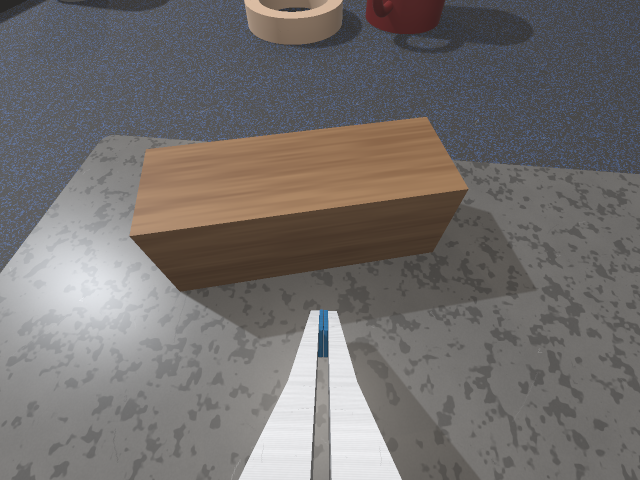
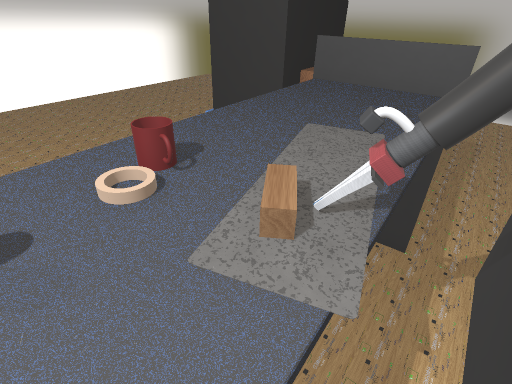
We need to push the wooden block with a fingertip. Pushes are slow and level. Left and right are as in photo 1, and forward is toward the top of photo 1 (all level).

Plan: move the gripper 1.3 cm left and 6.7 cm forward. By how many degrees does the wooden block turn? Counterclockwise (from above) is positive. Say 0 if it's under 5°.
0

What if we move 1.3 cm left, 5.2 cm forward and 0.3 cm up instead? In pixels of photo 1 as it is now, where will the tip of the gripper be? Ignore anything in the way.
(299, 228)

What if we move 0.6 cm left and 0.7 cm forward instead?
(312, 308)

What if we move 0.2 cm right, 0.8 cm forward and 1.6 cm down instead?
(327, 317)
